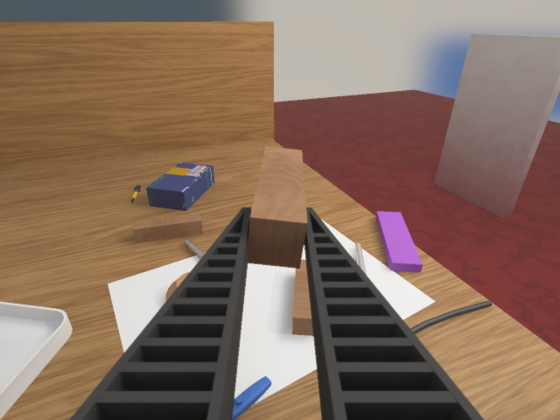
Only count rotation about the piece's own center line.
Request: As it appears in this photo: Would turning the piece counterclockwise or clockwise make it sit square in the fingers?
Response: Counterclockwise

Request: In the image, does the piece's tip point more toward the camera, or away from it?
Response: Away

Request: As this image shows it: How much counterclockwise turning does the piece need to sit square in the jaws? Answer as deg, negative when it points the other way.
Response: +6
